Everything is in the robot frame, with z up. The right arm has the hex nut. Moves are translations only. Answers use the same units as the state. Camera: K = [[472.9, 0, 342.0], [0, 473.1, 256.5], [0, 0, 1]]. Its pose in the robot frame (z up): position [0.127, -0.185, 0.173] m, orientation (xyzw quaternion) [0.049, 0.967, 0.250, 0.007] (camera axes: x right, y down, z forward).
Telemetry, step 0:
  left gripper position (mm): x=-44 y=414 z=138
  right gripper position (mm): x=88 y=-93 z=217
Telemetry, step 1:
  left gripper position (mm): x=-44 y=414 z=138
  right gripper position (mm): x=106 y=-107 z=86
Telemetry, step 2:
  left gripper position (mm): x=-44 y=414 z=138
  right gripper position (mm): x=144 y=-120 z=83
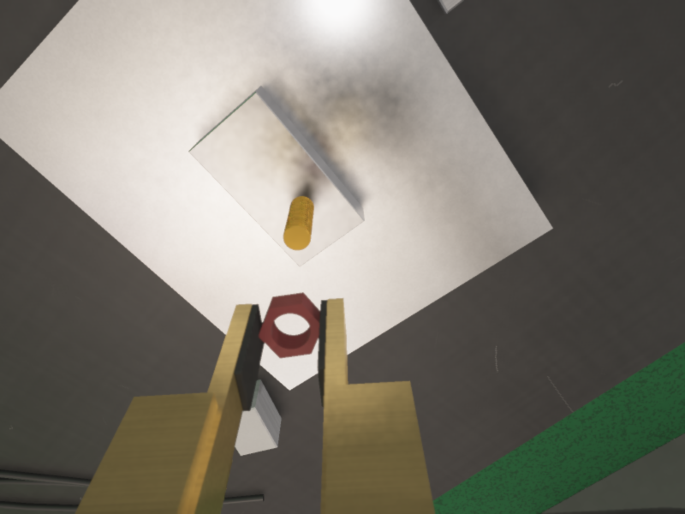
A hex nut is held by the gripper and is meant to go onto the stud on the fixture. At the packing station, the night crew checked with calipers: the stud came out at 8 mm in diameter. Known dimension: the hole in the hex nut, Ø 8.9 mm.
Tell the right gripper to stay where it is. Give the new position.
x=144 y=-120 z=83

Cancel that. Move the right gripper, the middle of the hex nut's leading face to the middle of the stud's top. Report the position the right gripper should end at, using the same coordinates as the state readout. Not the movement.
x=144 y=-128 z=57
